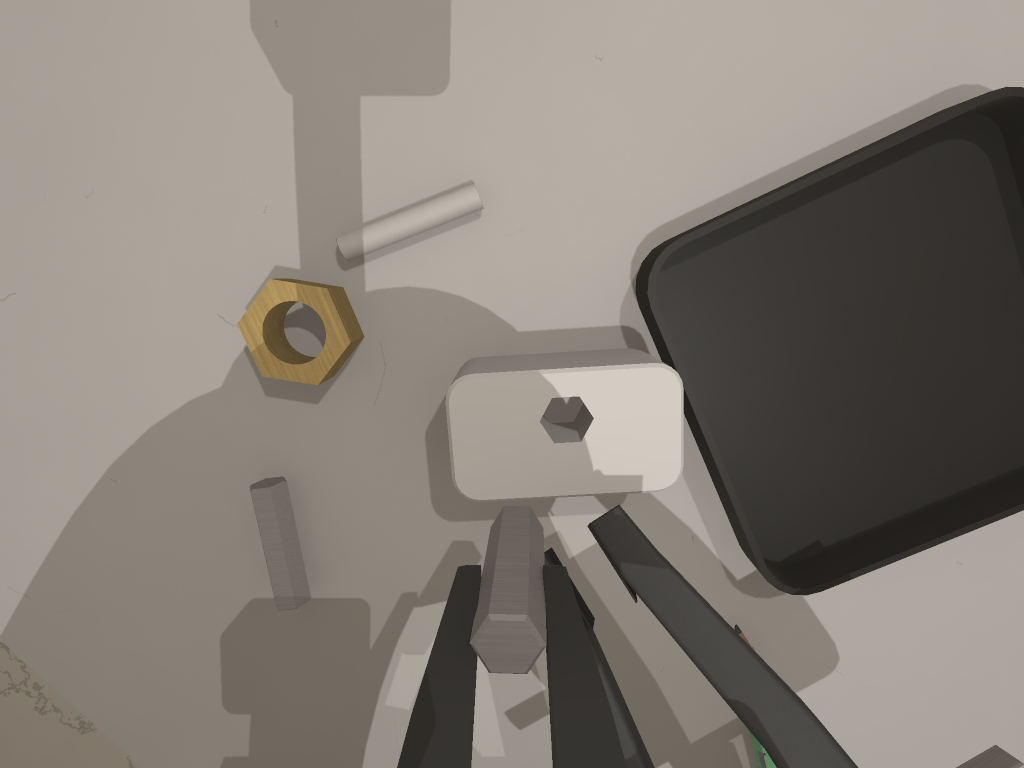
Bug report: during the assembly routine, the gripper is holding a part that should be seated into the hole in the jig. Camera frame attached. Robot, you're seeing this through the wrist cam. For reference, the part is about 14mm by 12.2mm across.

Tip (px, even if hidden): x=517, y=526
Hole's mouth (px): x=566, y=420
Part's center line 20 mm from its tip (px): x=514, y=565
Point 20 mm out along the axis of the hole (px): x=573, y=439
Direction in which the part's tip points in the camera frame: [0.04, -0.20, 0.98]
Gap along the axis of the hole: 23.3 mm
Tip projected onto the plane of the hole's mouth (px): x=516, y=492
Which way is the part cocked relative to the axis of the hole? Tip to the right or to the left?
Right
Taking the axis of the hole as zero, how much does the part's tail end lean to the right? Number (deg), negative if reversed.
-2
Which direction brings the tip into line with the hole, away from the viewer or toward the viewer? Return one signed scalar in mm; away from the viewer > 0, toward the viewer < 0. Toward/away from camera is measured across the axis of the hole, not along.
-20.5
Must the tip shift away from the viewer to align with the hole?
No
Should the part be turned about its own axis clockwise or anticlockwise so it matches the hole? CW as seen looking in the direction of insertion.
Anticlockwise
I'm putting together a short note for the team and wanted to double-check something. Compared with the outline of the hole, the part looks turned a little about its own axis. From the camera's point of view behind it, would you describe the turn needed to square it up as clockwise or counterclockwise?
Counterclockwise
